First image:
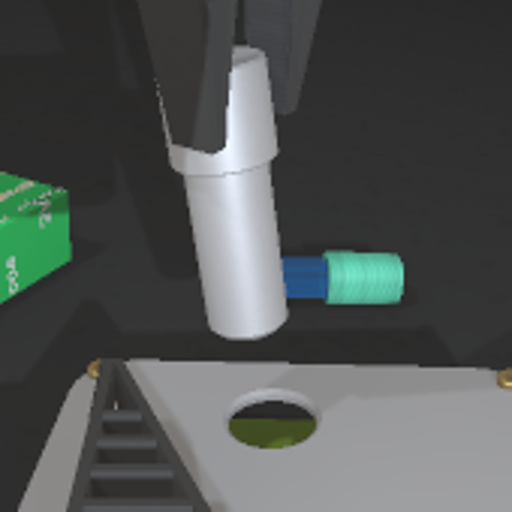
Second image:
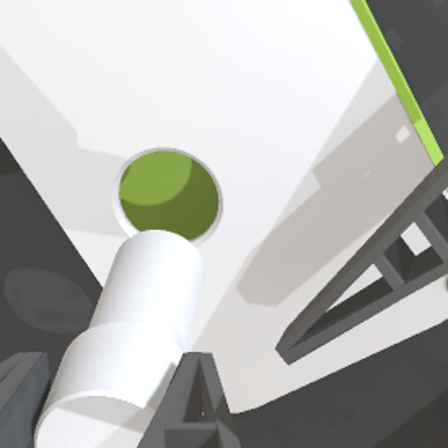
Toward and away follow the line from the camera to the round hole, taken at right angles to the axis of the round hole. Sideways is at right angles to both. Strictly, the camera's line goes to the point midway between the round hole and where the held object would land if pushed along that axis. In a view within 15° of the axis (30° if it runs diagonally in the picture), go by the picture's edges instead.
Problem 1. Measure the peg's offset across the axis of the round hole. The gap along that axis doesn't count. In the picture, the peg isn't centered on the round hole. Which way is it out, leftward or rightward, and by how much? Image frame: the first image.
Leftward, 4.0 mm
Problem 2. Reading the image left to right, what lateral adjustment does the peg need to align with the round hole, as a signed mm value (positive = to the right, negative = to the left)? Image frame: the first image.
+4.0 mm
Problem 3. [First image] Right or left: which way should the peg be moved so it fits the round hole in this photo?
right
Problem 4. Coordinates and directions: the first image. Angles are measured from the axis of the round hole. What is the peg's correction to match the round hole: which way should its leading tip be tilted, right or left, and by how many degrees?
Left, 4.9 degrees
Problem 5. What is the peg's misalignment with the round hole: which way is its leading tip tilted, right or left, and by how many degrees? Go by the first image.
Right, 4.9 degrees
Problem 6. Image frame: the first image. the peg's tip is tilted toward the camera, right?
yes
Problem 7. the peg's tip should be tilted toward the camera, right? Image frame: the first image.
no
